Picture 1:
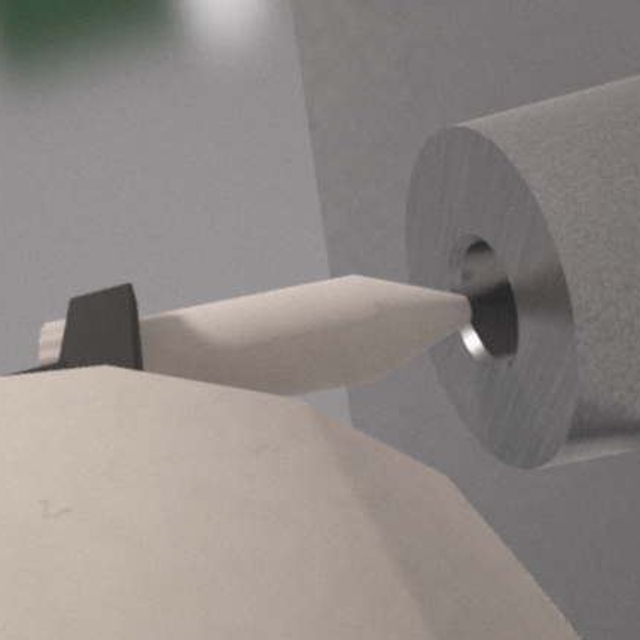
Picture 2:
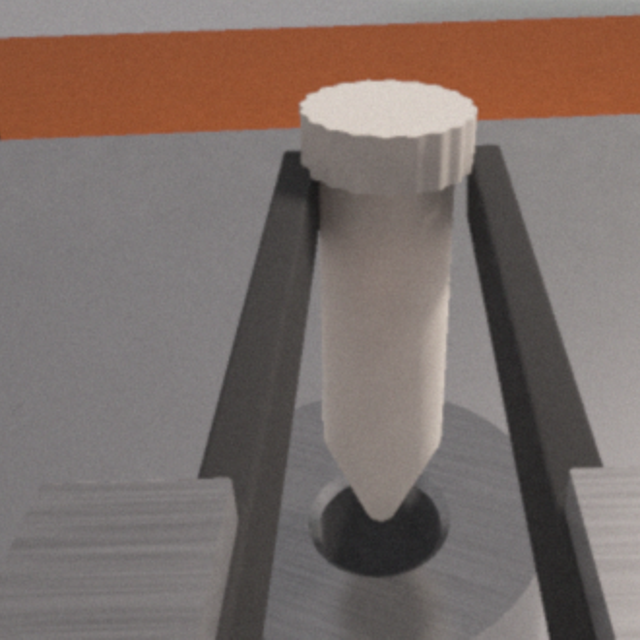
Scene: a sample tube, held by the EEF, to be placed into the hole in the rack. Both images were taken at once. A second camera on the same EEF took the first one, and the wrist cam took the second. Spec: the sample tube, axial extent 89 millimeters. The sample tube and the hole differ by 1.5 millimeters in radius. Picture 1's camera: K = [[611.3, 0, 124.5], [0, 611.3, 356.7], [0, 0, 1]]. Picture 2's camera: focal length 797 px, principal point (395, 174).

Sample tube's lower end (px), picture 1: (464, 309)
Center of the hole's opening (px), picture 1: (480, 303)
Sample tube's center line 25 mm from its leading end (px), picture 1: (344, 331)
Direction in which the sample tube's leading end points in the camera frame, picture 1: [0.97, -0.19, -0.13]
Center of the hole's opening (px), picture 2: (379, 517)
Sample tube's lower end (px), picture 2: (380, 509)
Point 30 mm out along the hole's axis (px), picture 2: (374, 405)
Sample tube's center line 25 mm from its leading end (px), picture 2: (382, 414)
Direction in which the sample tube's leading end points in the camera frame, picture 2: [-0.02, 0.92, 0.40]
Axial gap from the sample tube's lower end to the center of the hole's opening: 3.9 mm
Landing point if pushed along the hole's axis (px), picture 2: (381, 522)
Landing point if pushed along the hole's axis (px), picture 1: (483, 304)
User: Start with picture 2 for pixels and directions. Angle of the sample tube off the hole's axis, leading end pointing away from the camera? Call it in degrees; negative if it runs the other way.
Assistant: 0
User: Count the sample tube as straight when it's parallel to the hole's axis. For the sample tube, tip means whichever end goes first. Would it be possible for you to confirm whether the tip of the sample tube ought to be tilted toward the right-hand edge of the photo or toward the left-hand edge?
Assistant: It ought to be tilted toward the right-hand edge.
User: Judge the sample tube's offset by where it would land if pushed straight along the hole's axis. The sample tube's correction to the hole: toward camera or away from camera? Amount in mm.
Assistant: Away from camera, 1.6 mm.
